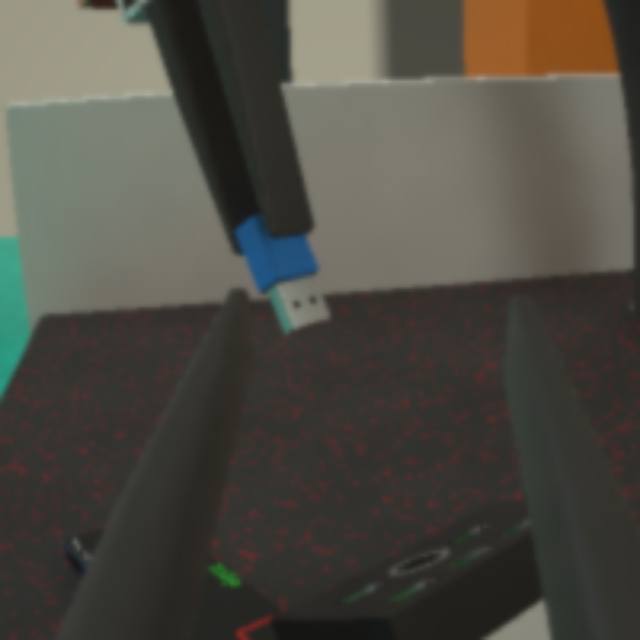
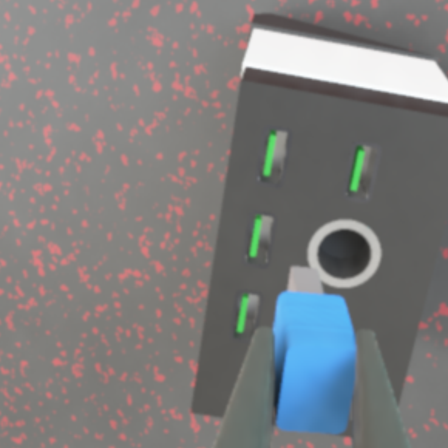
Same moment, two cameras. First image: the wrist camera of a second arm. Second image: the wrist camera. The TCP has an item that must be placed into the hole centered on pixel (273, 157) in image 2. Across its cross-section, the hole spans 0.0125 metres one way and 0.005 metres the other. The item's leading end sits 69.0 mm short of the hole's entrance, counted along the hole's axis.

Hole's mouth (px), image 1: [412, 590]
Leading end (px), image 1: [308, 326]
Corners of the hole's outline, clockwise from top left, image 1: [387, 601], [424, 580], [437, 579], [399, 600]
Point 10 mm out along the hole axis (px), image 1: [398, 552]
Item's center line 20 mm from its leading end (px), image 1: [278, 253]
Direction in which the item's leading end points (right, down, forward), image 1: [0.39, 0.90, -0.19]
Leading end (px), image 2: [299, 299]
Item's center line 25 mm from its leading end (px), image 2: [314, 375]
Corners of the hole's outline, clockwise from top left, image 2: [267, 129], [288, 132], [279, 184], [258, 180]
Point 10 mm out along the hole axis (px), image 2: [272, 169]
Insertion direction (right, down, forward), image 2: [0.00, -0.41, 0.91]
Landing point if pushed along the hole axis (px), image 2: [300, 176]
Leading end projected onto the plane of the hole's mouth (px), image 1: [404, 585]
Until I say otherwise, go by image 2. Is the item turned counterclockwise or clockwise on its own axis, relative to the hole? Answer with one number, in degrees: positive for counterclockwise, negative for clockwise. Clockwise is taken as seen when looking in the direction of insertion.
2
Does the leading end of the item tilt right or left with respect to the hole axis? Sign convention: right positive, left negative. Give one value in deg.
-5
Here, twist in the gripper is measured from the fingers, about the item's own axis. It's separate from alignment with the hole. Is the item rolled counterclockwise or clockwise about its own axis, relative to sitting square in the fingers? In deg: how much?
Clockwise, 7°
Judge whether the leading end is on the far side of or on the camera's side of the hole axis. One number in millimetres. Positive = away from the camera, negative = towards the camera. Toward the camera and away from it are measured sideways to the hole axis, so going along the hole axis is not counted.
4.3
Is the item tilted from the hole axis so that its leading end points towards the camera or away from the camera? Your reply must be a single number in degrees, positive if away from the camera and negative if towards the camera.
-1
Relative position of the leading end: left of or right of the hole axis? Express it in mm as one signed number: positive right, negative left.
6.5
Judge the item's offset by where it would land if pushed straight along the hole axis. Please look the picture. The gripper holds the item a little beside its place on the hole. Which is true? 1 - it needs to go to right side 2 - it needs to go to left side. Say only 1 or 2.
2
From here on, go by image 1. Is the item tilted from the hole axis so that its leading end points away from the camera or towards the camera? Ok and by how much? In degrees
Towards, 4°
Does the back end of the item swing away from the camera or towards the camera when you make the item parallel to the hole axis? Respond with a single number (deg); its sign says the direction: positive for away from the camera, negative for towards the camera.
-4
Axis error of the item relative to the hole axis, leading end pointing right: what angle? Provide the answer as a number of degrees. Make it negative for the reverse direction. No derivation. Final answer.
3
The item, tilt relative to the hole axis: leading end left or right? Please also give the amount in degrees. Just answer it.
Right, 3°
